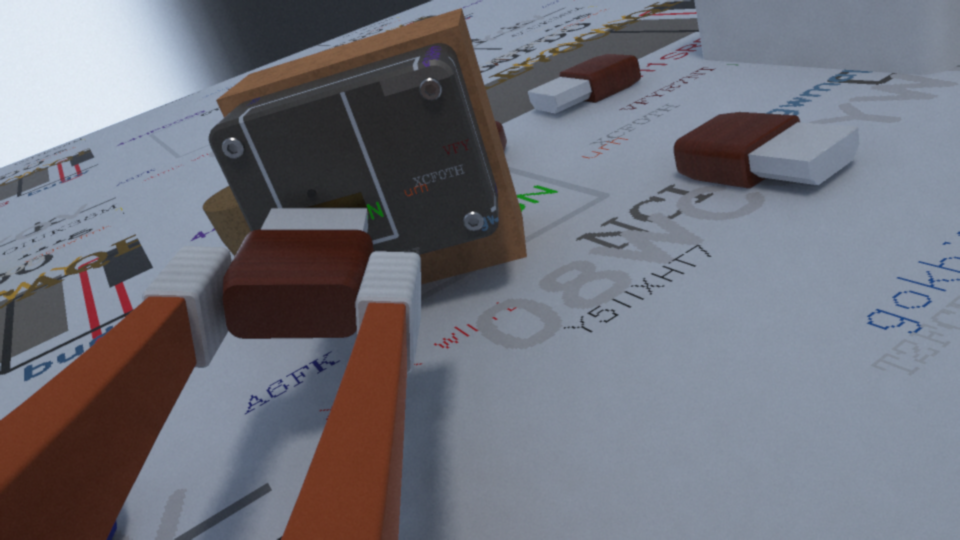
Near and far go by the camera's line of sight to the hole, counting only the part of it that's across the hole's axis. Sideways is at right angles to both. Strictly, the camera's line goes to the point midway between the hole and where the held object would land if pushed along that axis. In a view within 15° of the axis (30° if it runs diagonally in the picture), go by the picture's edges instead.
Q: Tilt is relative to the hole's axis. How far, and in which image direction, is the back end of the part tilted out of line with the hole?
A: 3° to the right
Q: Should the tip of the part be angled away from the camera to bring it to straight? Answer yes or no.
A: no
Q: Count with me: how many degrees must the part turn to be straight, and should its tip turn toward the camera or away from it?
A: 4 degrees, toward the camera.
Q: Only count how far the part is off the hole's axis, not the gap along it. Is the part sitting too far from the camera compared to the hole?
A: No
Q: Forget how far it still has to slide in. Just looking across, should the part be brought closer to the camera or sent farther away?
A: farther away
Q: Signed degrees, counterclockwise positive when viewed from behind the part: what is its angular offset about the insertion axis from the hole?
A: -18
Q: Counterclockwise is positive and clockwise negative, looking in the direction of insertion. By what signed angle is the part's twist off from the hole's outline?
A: -18°
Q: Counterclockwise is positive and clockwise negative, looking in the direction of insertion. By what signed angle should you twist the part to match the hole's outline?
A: +18°
